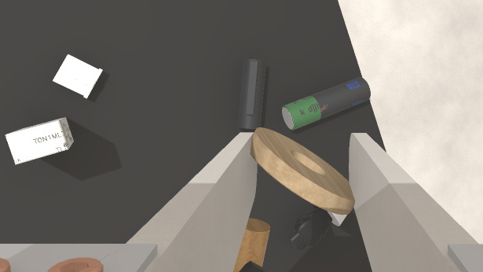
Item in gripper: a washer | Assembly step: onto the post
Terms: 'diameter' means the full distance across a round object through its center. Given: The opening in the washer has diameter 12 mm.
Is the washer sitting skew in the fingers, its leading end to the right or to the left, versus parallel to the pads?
Left
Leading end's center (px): (298, 176)
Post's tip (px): (254, 224)
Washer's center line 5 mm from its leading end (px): (308, 162)
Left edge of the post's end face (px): (237, 221)
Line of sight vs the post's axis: 68 degrees
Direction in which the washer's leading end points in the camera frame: [-0.55, 0.83, 0.12]
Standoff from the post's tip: 16.8 mm
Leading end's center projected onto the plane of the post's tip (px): (286, 230)
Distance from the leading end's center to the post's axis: 9.9 mm
